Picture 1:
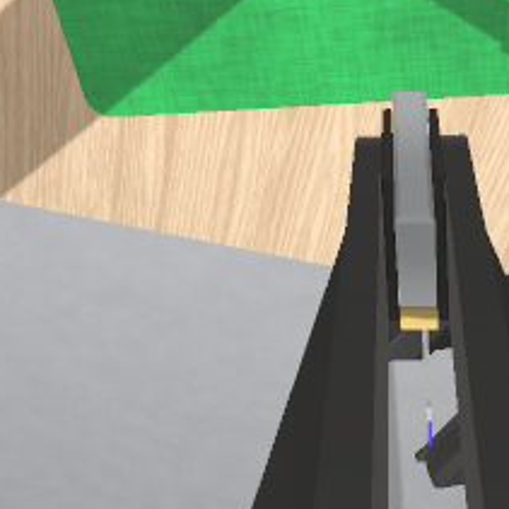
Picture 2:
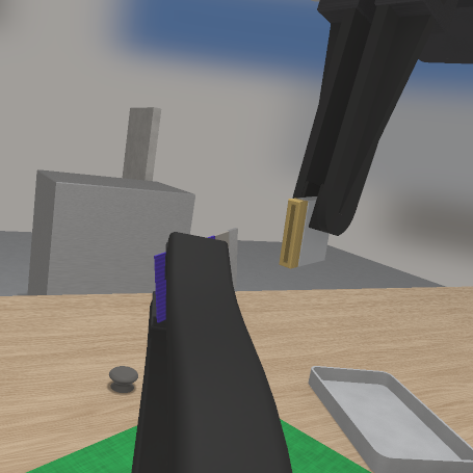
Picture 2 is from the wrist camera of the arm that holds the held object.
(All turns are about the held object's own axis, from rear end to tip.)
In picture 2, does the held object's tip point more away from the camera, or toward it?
away
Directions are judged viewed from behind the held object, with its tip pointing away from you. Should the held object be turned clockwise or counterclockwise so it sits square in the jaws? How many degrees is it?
22° clockwise
